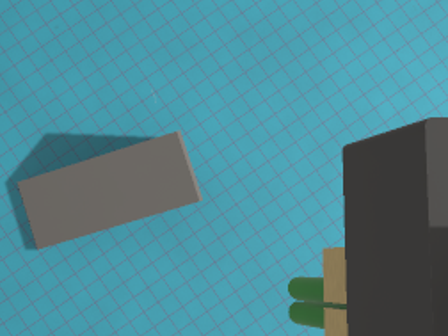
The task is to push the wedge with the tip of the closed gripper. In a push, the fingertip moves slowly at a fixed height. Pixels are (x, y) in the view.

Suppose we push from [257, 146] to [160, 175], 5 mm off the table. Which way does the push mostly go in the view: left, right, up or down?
left

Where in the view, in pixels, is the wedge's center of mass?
[127, 185]

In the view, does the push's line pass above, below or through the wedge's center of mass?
Through it

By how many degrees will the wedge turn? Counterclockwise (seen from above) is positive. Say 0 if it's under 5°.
0
